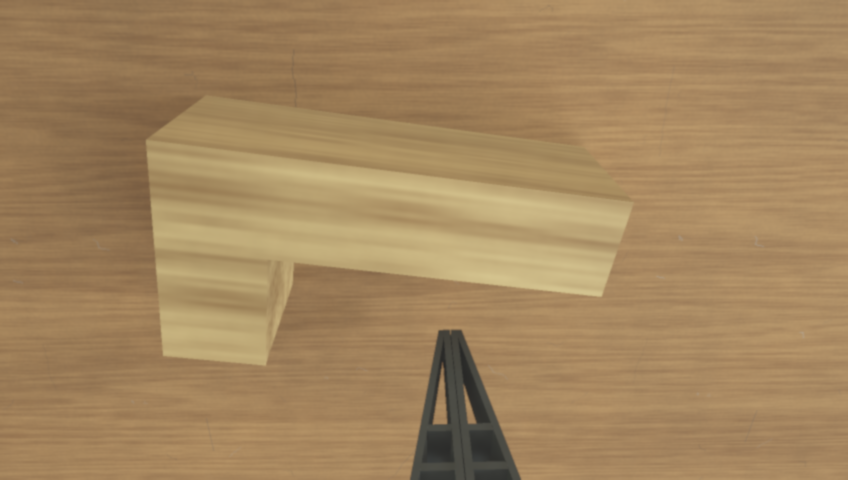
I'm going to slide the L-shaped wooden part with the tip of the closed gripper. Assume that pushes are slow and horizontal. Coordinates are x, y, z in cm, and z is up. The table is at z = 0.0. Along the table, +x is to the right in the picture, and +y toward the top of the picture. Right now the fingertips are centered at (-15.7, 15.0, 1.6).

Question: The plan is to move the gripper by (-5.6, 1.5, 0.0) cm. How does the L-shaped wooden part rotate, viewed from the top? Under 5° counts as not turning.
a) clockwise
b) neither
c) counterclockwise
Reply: a

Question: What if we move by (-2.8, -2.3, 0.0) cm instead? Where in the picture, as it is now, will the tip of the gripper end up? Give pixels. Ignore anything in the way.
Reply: (345, 412)
